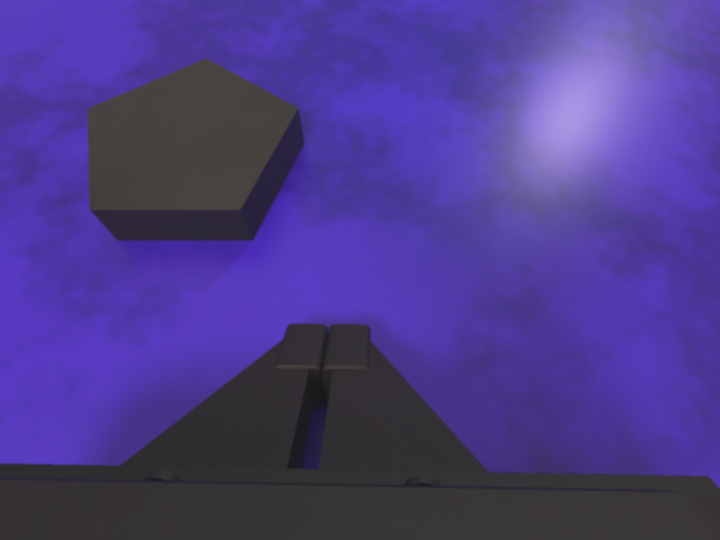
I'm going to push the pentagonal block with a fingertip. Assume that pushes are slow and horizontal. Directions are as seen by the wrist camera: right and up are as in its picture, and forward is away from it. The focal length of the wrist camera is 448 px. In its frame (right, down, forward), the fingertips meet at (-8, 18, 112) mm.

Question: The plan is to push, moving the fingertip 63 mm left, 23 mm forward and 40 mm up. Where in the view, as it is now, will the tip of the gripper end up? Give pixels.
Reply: (123, 196)

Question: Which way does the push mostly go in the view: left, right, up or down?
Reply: left

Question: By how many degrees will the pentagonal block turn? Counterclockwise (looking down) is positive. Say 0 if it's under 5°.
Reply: -21
